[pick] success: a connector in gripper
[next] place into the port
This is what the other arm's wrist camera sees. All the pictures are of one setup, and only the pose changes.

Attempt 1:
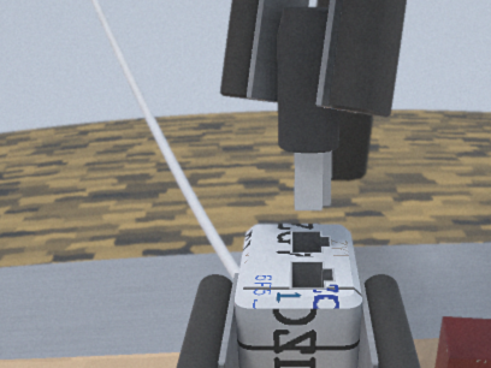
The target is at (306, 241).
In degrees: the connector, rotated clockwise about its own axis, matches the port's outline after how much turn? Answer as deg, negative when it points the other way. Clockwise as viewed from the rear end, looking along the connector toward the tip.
0
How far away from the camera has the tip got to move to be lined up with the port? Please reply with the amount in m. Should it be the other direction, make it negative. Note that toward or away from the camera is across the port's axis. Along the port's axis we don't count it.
0.0000
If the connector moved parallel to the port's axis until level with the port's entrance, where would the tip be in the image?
(307, 241)

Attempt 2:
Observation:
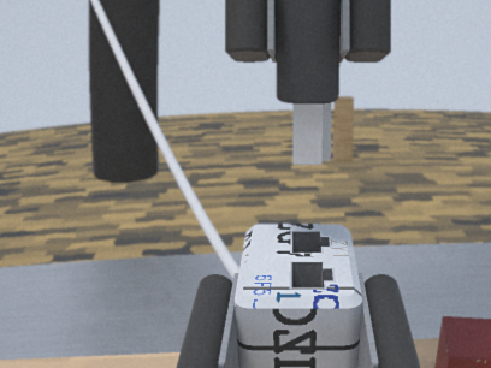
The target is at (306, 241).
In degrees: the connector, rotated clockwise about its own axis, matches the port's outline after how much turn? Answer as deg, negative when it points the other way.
0
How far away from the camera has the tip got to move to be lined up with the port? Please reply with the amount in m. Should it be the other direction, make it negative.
0.0000
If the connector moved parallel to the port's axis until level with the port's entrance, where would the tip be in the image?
(306, 241)

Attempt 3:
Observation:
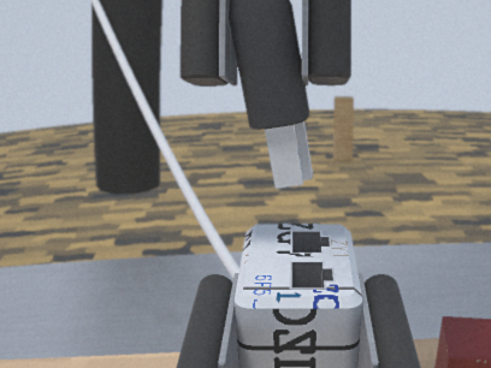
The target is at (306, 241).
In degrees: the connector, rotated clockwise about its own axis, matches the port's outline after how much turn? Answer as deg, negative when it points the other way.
-2
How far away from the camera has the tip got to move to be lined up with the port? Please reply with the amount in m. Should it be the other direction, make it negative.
0.0000
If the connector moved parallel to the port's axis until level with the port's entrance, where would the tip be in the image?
(290, 241)

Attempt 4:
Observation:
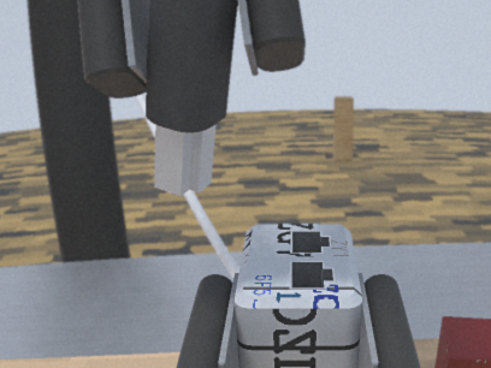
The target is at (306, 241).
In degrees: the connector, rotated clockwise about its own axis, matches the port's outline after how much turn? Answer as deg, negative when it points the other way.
-24
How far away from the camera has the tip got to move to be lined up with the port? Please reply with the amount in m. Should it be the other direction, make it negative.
0.0185
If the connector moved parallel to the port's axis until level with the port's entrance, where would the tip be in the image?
(192, 282)

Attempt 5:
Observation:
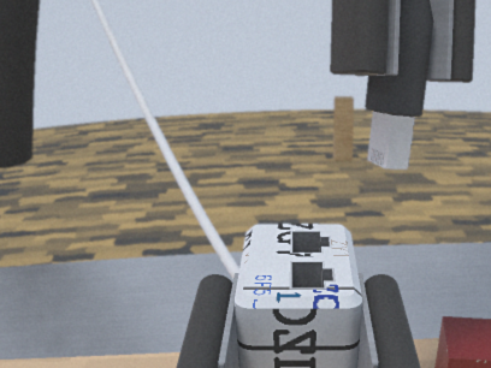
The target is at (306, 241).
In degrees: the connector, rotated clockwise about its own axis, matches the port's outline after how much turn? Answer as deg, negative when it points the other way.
20
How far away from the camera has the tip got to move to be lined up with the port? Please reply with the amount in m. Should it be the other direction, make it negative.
-0.0222
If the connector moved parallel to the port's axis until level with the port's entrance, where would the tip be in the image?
(383, 211)
